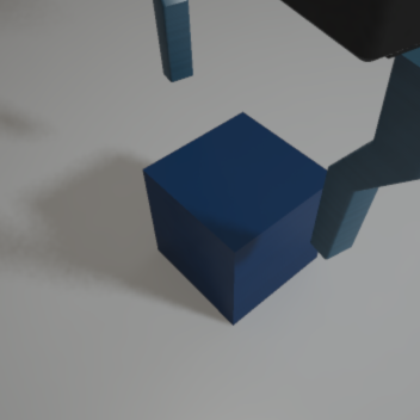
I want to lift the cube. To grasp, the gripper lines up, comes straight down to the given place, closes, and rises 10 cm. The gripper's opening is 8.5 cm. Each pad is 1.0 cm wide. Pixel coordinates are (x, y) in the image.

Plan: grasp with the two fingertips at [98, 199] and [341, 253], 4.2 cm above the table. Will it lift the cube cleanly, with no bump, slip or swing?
No.
